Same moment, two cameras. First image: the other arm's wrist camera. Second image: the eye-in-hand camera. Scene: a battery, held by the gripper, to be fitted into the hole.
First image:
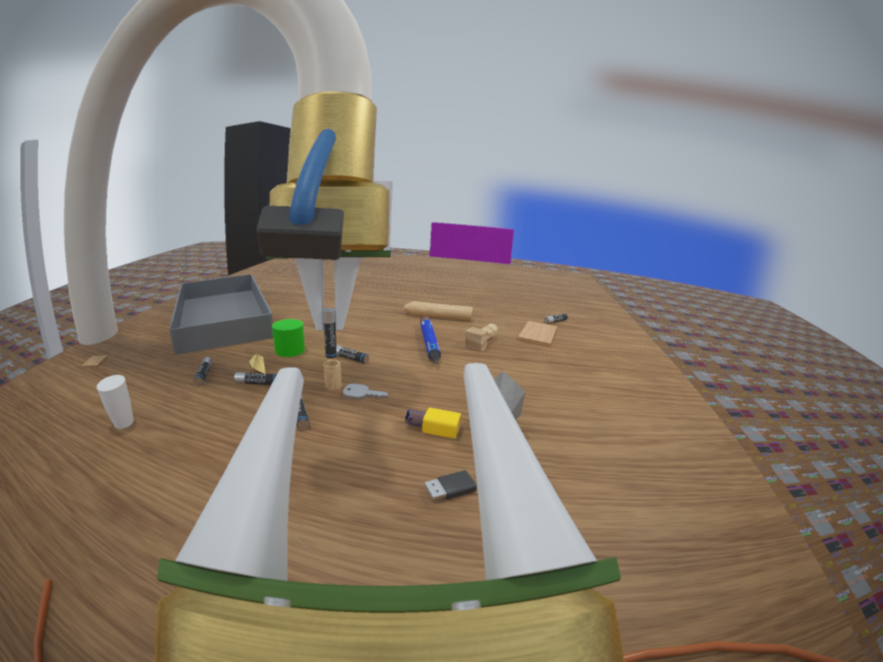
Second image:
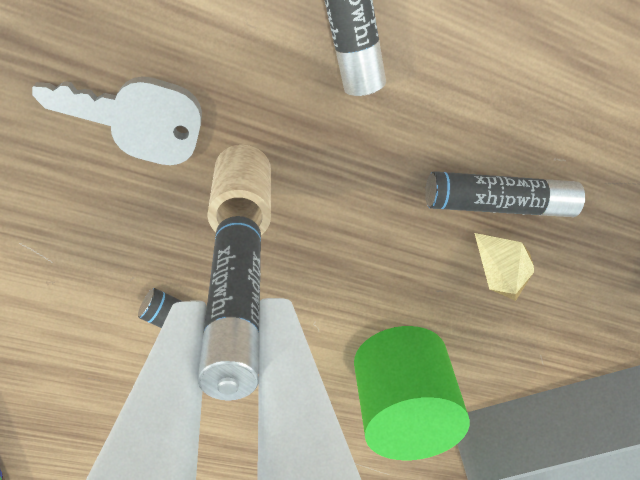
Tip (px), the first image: [331, 356]
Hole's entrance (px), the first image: [331, 363]
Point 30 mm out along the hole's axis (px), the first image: [330, 332]
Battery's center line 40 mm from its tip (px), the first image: [329, 313]
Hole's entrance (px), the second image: [239, 216]
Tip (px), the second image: [238, 233]
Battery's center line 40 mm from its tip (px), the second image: [229, 365]
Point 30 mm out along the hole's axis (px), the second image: [233, 300]
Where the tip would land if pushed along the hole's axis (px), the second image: [239, 216]
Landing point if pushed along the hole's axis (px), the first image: [331, 363]
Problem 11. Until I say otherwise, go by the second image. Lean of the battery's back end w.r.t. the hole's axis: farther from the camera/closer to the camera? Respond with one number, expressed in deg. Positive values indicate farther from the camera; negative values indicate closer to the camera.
0
